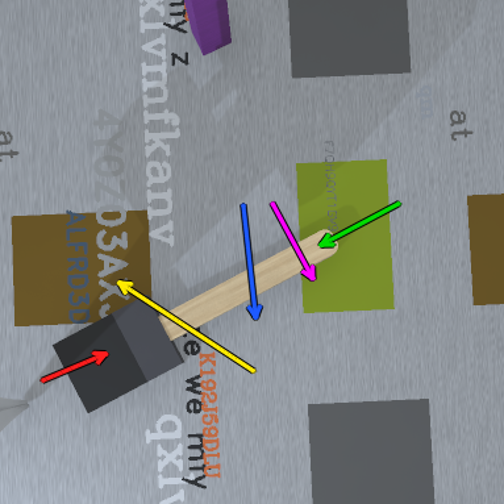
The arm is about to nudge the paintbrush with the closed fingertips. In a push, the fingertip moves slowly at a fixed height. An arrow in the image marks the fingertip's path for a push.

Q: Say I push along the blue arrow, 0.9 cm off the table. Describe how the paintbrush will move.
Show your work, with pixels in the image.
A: The push goes from (243, 205) to (255, 317).
In the image, it goes mostly down.
The center of mass is at (172, 325).
The push's line passes right of the center of mass.
Pushing down, right of the center of mass, turns it clockwise.
Answer: It slides, and turns clockwise by about 20° (seen from above).
